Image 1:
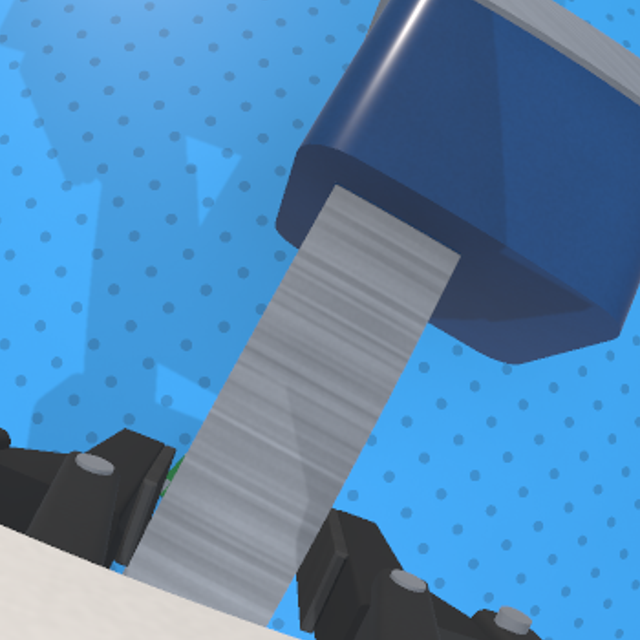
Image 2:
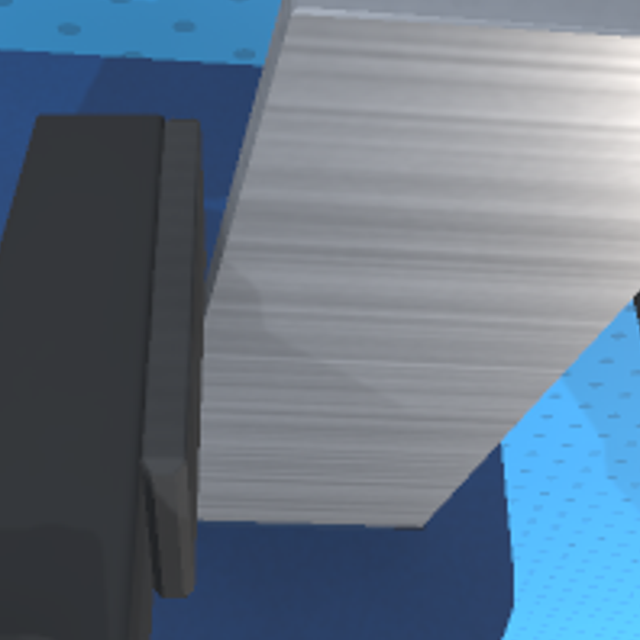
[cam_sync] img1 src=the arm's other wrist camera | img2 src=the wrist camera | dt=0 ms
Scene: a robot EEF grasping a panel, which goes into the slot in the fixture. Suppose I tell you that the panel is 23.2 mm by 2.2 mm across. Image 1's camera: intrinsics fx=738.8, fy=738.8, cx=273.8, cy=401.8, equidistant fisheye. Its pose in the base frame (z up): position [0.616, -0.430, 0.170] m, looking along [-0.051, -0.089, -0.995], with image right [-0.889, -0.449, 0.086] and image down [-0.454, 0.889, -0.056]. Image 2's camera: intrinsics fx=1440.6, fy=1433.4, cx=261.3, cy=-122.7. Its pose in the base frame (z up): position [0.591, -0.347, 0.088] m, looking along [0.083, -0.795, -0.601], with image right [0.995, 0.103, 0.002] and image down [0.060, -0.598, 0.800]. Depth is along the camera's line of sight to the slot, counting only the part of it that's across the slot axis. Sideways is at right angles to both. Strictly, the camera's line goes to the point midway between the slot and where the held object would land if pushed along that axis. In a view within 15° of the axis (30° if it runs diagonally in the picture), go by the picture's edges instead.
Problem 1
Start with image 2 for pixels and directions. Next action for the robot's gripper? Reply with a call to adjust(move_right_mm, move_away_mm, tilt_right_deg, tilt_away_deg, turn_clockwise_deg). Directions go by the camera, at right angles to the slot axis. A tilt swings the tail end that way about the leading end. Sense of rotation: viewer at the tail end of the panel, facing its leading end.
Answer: adjust(0.0, 0.0, 0, 0, 0)
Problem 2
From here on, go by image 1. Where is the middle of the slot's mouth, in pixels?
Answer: (398, 220)
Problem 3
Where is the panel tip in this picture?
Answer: (397, 220)
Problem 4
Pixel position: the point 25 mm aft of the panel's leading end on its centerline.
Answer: (326, 354)
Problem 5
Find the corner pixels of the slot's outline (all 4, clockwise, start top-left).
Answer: (335, 181), (464, 254), (458, 259), (332, 187)
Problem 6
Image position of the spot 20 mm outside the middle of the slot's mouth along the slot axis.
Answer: (342, 325)
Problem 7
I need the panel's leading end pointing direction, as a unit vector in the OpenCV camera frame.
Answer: [0.47, -0.88, 0.09]
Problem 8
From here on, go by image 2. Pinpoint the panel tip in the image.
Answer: (285, 509)
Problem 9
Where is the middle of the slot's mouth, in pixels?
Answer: (285, 509)
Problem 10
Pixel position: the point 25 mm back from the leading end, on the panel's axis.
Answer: (336, 422)
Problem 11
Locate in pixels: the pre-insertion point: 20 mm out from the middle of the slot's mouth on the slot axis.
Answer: (324, 442)
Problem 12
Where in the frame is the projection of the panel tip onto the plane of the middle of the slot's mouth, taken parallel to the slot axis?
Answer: (285, 509)
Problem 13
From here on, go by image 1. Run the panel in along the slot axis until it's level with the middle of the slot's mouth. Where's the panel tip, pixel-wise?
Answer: (398, 220)
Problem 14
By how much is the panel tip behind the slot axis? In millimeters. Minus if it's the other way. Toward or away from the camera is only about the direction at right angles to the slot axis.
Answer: -0.1
